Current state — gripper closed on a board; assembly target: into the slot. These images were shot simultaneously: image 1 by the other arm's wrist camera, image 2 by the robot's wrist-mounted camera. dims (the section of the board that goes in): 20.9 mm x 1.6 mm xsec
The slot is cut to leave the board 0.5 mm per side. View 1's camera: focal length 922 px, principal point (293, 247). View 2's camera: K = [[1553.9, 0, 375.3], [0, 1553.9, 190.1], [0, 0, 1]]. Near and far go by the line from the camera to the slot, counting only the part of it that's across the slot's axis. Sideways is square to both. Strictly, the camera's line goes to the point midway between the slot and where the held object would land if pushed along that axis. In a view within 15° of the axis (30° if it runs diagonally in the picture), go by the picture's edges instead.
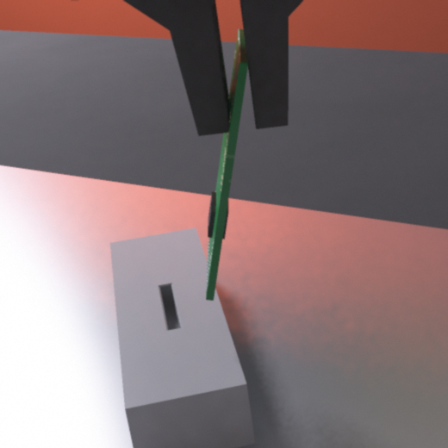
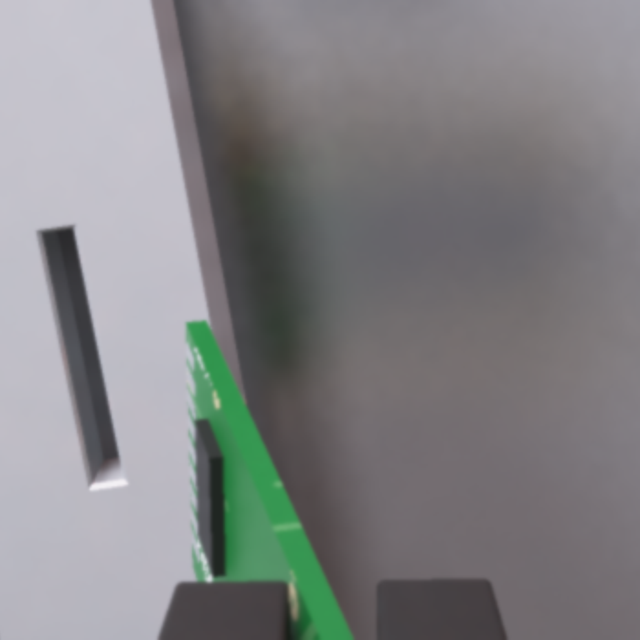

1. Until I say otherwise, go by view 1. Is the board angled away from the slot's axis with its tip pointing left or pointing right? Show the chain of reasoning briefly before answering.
Tip at (210, 274)
50 mm back along its center line: (242, 48)
If it were straight, that would be at (174, 40)
The difference has a component of 64.5 px right
At about 5.27 px/mm, that's 64.5 / 5.27 = 12.2 mm
Its back end leans asin(12.2 / 50) = 14° that way, so its tip points left
=> left

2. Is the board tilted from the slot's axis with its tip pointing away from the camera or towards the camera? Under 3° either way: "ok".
away

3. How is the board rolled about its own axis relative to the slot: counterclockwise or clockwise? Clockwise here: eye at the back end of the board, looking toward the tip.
clockwise

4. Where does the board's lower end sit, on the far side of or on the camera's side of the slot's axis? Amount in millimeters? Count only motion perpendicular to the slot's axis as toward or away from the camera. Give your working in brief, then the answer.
View 1: tip at (210, 274), slot at (169, 305)
View 2: tip at (198, 445), slot at (82, 359)
Let g be the gap along the axis, d the offset away from view 1's camera, and s the offset to the right in view 1
s ≈ 9.8 mm
In view 1 it looks 5.0 mm out along the axis: 0.89 g + 0.45 d - 0.01 s = 5.0
In view 2 it looks 1.5 mm out along the axis: 0.34 g - 0.75 d - 0.57 s = 1.5
Solving: g = 8.5 mm, d = -5.6 mm
=> camera's side, 5.6 mm

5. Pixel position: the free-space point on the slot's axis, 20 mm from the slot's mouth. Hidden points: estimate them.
(154, 222)

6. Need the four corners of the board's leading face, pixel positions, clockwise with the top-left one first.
(207, 249), (214, 250), (213, 301), (205, 300)

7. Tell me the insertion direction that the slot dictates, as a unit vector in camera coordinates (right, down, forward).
[0.10, 0.91, 0.41]

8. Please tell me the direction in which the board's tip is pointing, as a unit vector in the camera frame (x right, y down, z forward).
[-0.16, 0.86, 0.48]

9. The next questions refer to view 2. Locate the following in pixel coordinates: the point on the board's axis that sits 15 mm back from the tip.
(234, 539)

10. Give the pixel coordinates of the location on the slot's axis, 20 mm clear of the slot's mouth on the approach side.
(33, 446)

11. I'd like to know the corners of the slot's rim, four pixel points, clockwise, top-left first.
(40, 233), (73, 228), (123, 481), (92, 485)

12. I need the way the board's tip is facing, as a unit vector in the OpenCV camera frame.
[-0.27, -0.29, 0.92]

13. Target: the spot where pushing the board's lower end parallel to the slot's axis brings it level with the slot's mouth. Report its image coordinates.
(209, 408)

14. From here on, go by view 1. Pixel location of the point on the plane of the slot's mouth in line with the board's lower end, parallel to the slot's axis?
(215, 309)
